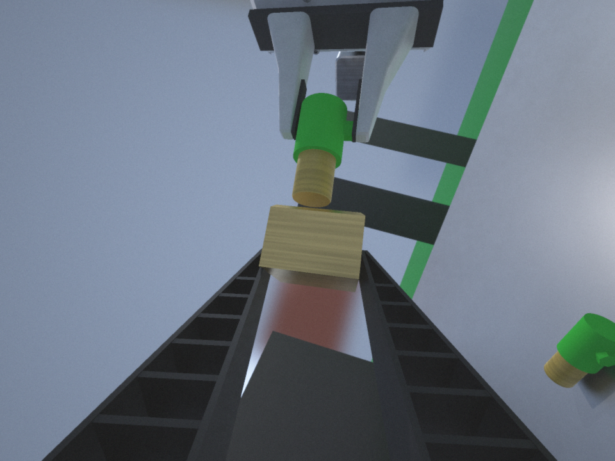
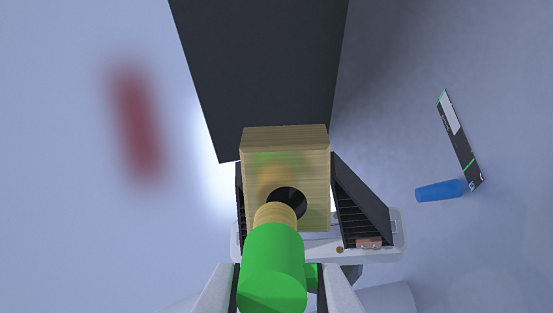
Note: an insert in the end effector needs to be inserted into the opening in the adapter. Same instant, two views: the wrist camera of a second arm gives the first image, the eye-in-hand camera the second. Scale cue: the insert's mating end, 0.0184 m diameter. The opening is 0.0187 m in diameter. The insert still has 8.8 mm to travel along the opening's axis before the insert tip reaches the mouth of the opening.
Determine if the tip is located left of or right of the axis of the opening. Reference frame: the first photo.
left
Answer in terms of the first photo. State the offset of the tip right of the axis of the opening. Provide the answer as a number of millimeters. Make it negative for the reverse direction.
-5.1
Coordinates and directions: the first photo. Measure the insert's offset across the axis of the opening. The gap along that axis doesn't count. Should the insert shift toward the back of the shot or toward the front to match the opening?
Toward the back
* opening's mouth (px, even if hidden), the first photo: (319, 220)
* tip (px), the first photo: (311, 199)
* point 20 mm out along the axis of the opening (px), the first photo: (325, 180)
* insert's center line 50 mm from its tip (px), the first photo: (324, 109)
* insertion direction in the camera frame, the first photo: [-0.15, 0.95, -0.28]
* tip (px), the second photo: (275, 219)
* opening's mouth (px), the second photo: (286, 204)
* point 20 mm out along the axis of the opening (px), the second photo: (286, 229)
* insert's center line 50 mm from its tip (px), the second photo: (271, 300)
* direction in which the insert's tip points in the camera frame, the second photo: [0.02, -0.41, 0.91]
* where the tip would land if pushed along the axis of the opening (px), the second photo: (275, 208)
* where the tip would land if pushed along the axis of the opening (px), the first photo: (308, 217)
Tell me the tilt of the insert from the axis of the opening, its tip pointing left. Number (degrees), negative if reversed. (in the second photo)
-1
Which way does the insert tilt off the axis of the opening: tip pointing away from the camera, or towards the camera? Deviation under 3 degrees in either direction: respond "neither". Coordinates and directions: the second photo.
neither
